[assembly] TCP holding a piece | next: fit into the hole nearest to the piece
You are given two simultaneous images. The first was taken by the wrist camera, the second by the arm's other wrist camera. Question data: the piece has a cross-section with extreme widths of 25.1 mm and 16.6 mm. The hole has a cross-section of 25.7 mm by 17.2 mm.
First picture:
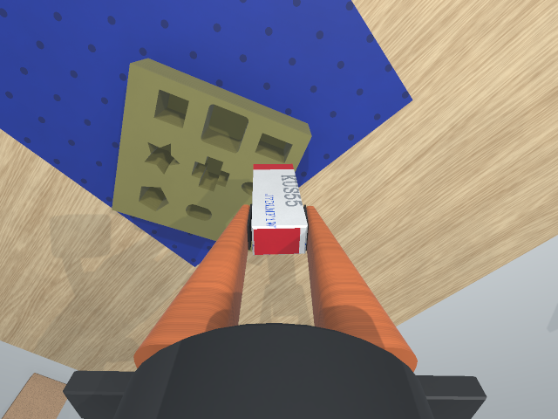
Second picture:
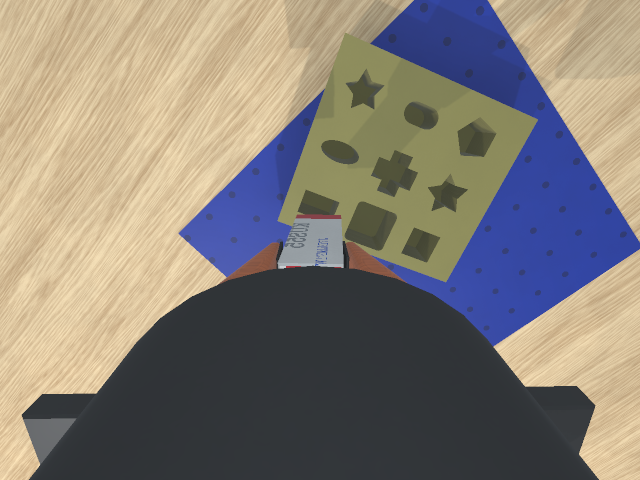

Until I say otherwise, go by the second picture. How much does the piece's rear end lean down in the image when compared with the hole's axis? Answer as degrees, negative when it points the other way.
0

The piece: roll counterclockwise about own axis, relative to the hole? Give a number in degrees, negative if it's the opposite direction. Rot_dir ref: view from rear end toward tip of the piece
21

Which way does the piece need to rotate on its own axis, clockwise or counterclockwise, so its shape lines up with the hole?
Clockwise
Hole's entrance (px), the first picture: [273, 148]
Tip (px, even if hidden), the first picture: [273, 175]
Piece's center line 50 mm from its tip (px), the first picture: [277, 217]
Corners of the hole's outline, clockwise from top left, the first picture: [262, 132], [292, 144], [284, 163], [254, 152]
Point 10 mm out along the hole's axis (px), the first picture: [273, 153]
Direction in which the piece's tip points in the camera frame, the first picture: [-0.06, -0.53, 0.85]
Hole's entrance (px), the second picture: [318, 207]
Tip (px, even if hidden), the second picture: [319, 228]
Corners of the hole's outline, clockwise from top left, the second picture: [305, 189], [339, 202], [330, 224], [297, 211]
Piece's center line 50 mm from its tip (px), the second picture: [313, 262]
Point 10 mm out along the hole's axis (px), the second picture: [318, 210]
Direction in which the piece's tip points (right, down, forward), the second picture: [0.04, -0.34, 0.94]
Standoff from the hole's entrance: 49.4 mm
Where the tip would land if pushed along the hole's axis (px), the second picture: [318, 207]
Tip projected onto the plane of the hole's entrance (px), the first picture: [273, 148]
